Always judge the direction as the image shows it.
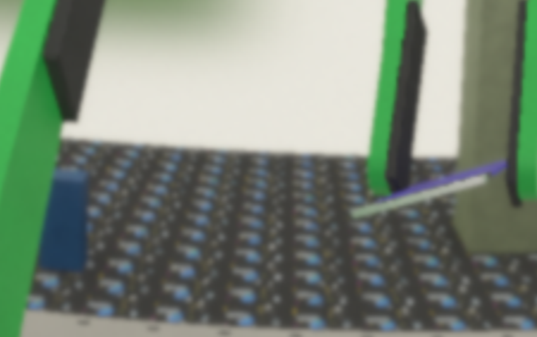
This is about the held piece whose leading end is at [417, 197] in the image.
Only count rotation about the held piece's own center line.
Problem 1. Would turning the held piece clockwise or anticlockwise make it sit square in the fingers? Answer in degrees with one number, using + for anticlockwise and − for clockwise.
-17
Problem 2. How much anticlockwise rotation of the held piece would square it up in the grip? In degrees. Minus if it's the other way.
-17
